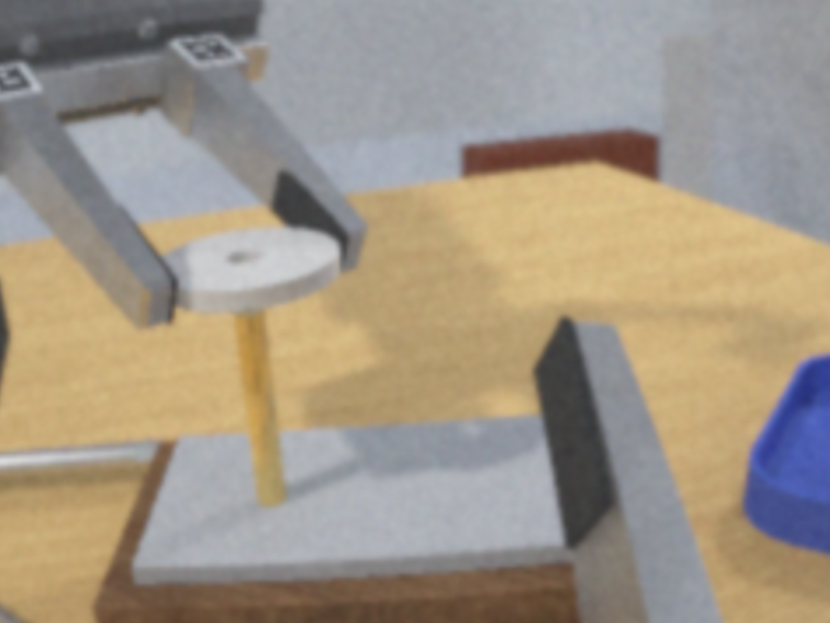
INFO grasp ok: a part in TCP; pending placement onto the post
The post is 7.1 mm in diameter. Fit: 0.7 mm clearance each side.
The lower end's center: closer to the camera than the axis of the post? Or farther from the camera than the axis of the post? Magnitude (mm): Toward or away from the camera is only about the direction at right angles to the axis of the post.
Unclear from this view: somewhere between 10.0 mm closer and 0.0 mm. I'd look again from closer, or from another side.
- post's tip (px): (249, 311)
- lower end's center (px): (246, 277)
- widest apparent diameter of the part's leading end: 187 px
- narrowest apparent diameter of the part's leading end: 62 px
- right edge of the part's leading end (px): (339, 265)
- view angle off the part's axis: 70.8 degrees
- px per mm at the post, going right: 4.6
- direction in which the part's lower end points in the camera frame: [0.11, 0.92, 0.37]
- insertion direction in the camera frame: [0.10, 0.94, 0.34]
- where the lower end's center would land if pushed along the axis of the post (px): (251, 318)
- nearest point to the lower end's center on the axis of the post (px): (244, 271)
